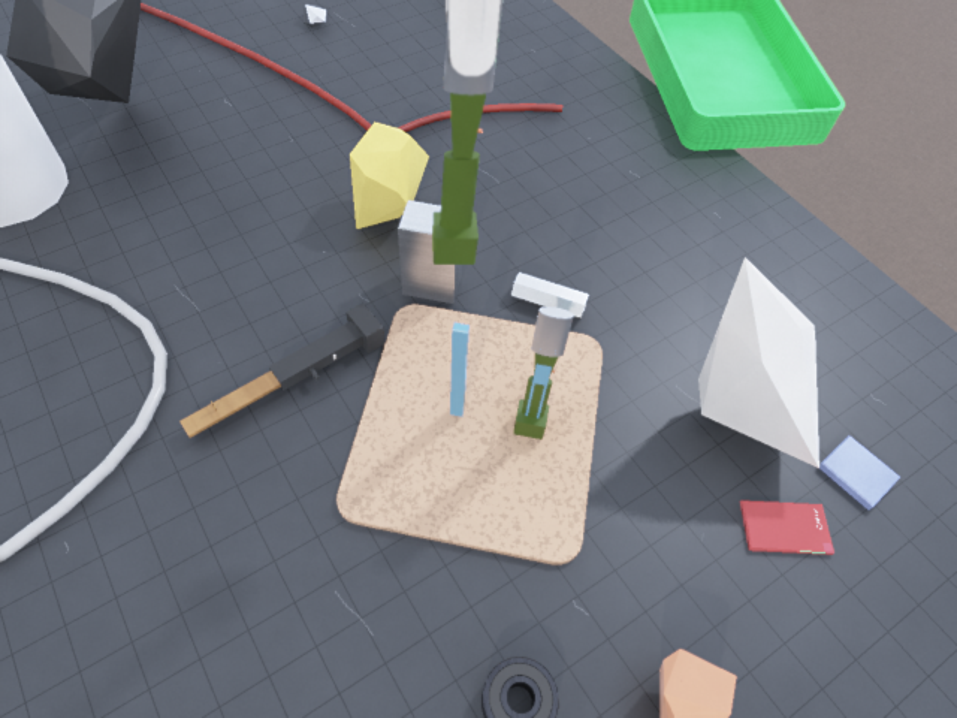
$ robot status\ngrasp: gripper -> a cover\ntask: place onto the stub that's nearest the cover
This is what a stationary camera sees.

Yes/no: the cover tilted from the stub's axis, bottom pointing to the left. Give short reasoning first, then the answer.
Bottom at (453, 251)
50 mm back along its center line: (465, 117)
If it were straight, that would be at (456, 115)
The difference has a component of 9.1 px to the right
At about 4.04 px/mm, that's 9.1 / 4.04 = 2.3 mm
Its top leans asin(2.3 / 50) = 3° that way, so its bottom points to the left
Final answer: yes
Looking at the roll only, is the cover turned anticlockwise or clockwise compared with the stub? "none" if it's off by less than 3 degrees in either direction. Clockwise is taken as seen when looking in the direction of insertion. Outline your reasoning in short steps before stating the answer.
Across its bottom, its midline runs from (432, 251) to (473, 251)
Matched to the stub, that would run from (432, 247) to (473, 255)
So it's rolled about 16° anticlockwise
Final answer: anticlockwise
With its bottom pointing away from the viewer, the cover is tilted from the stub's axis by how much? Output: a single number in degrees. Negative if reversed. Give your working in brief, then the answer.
If it were straight, the cover would be seen about 42° from end-on
It's seen about 41° from end-on
Its top leans 42 - 41 = 1° toward the viewer, so its bottom points away from the viewer
Final answer: 1
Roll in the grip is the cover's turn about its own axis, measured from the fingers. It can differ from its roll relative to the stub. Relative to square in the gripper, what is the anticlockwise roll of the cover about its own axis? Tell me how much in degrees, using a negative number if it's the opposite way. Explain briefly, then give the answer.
Across its bottom, its midline runs from (432, 251) to (473, 251)
Square in the fingers, that would run from (432, 251) to (473, 251)
So it's rolled about 0°
Final answer: 0
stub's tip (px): (460, 327)
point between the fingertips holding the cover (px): (469, 54)
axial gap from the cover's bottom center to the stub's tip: 38.6 mm
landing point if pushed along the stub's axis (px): (451, 325)
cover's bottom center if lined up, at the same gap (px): (463, 253)
